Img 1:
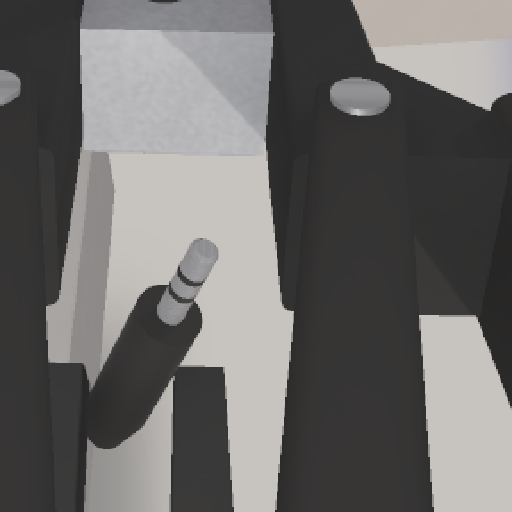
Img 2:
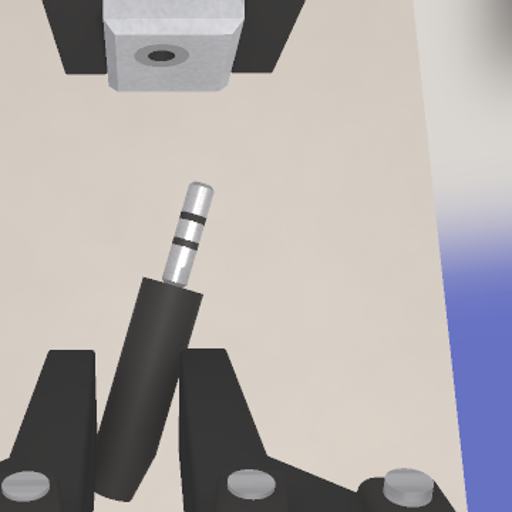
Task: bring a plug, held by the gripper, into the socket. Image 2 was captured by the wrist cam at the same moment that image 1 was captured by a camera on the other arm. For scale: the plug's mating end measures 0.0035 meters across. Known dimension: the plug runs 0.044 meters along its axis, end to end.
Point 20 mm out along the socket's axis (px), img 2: (163, 201)
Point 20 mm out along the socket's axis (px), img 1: (159, 250)
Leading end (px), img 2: (202, 184)
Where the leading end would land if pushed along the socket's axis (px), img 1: (211, 123)
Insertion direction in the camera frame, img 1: [0.02, -0.83, -0.56]
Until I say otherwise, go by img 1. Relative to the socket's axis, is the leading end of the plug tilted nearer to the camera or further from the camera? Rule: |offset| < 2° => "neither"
Nearer
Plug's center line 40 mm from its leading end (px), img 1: (112, 416)
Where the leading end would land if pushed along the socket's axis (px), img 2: (201, 51)
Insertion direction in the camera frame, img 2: [-0.01, -1.00, 0.06]
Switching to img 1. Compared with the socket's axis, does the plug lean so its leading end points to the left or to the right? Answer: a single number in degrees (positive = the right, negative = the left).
16.7
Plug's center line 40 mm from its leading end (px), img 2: (119, 468)
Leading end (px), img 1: (205, 248)
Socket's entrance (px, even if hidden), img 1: (161, 113)
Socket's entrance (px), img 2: (161, 55)
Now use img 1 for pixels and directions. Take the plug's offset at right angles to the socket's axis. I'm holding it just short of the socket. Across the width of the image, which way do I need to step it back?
To the left.
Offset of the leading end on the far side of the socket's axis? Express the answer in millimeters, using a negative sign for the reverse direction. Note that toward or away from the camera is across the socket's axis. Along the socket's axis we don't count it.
-1.3
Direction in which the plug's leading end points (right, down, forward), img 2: [0.28, -0.96, -0.10]
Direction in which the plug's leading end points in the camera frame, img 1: [0.30, -0.70, -0.65]
